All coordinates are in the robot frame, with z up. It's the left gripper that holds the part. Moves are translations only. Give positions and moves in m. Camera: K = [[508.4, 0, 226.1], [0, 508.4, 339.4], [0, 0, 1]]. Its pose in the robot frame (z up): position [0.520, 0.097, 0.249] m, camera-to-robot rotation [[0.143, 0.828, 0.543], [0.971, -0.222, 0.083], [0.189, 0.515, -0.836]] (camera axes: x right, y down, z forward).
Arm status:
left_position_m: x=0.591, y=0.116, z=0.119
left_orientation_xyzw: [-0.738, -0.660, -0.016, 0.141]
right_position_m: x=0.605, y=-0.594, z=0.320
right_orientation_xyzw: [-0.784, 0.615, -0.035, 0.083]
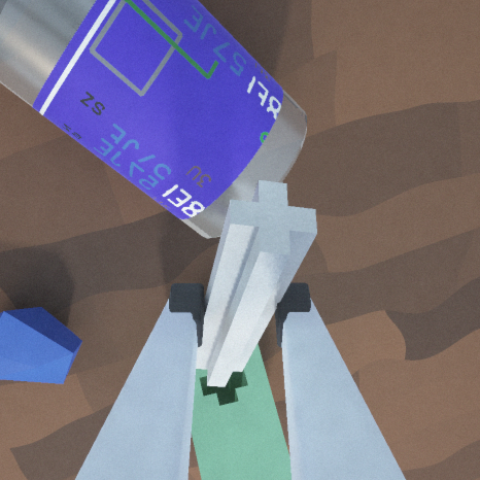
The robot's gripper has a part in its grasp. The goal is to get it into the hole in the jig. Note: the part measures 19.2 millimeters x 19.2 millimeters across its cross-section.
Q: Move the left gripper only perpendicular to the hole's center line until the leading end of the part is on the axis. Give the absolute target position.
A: x=0.587, y=0.120, z=0.113
